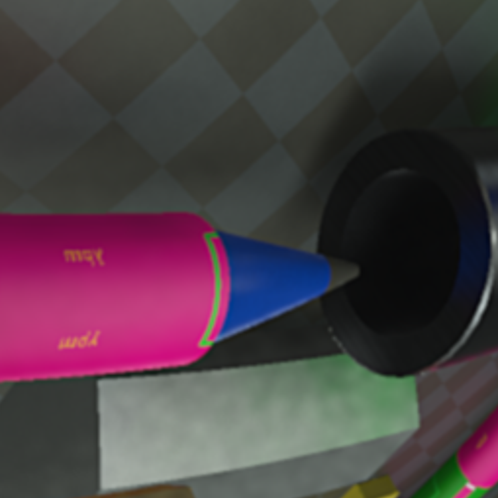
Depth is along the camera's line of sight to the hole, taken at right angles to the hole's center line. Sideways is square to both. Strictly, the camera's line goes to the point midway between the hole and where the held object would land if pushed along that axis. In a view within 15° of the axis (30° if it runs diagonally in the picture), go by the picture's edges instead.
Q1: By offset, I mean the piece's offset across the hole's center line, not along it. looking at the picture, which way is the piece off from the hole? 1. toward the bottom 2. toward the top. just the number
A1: 1
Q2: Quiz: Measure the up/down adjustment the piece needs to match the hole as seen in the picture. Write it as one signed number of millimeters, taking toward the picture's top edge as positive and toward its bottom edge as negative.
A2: +1.4 mm
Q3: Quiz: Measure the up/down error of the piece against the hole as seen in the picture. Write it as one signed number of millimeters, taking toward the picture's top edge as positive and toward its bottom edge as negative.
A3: -1.4 mm
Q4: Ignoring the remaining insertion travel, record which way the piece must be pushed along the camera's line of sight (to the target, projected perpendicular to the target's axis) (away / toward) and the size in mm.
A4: Toward, 5.2 mm
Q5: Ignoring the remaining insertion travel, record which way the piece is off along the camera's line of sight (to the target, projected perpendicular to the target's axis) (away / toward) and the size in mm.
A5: Away, 5.2 mm
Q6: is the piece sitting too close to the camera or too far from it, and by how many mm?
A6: too far from the camera, 5.2 mm
